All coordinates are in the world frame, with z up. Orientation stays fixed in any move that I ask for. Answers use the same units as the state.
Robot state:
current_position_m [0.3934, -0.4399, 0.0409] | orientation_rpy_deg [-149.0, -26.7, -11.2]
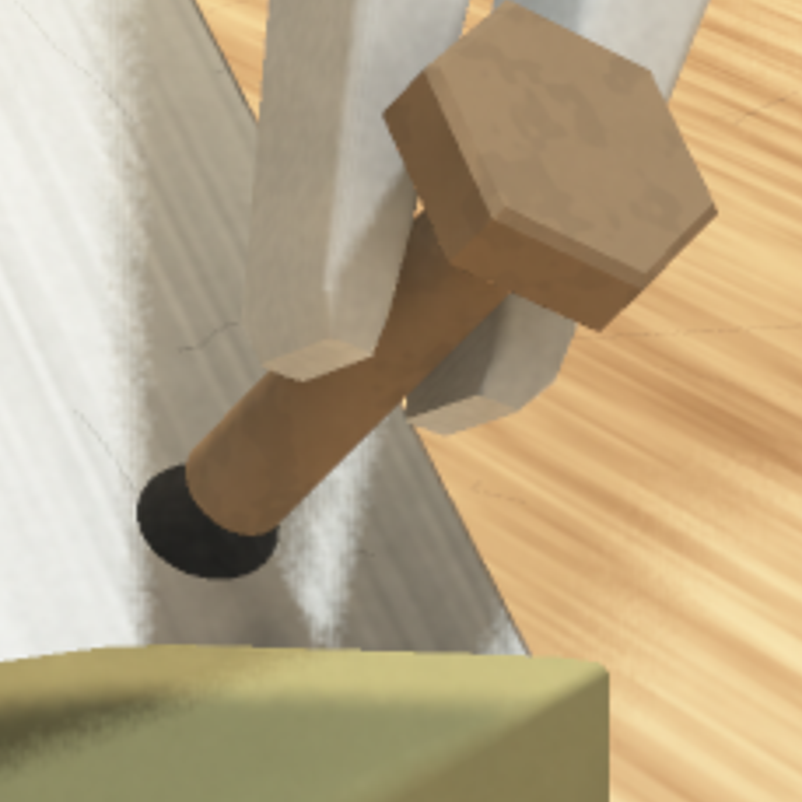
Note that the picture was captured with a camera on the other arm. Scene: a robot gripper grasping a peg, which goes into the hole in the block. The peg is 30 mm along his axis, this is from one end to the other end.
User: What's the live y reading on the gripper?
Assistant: -0.4399
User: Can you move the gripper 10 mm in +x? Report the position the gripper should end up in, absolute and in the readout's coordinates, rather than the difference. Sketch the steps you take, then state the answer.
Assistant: Now at [0.3934, -0.4399, 0.0409]
Move by [0.0100, 0.0000, 0.0000]
x: 0.3934 + 0.0100 = 0.4034
y: -0.4399 + 0.0000 = -0.4399
z: 0.0409 + 0.0000 = 0.0409
=> [0.4034, -0.4399, 0.0409]
